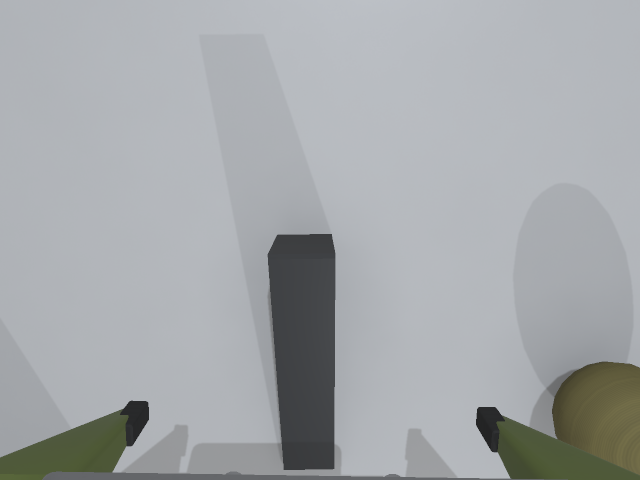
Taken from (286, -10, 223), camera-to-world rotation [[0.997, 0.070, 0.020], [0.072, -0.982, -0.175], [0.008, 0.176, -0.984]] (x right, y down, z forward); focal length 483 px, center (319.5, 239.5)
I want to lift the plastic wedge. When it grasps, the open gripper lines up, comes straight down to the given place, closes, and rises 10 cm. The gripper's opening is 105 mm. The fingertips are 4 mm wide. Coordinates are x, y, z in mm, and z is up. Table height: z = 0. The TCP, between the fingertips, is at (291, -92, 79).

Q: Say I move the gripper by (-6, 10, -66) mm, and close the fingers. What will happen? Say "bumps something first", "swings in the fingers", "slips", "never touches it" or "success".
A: success

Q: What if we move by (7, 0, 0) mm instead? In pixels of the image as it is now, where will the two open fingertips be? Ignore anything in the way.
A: (172, 411) and (498, 417)
